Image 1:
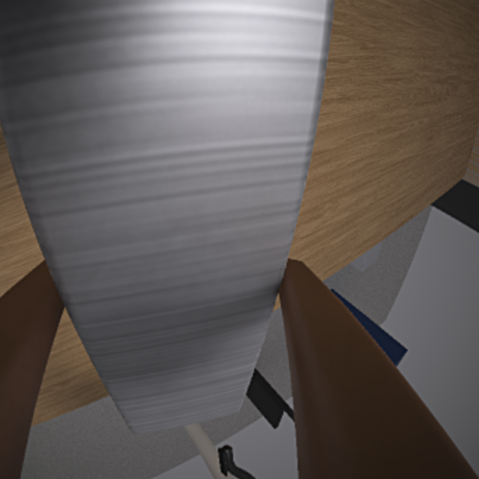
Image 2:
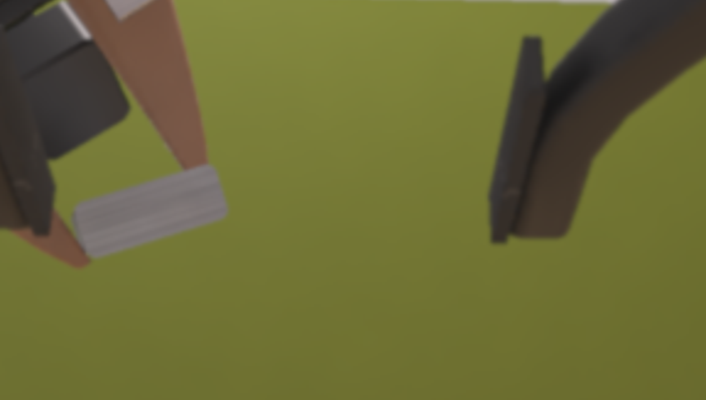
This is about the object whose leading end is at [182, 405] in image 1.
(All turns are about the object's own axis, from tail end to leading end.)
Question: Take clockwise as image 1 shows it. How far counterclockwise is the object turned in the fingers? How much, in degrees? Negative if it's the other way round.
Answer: 17

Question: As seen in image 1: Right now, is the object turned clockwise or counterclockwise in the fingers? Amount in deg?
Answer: counterclockwise, 17 deg

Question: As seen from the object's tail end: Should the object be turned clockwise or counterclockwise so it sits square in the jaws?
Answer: clockwise

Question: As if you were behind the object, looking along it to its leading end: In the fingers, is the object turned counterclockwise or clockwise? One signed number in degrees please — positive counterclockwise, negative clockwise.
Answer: 17
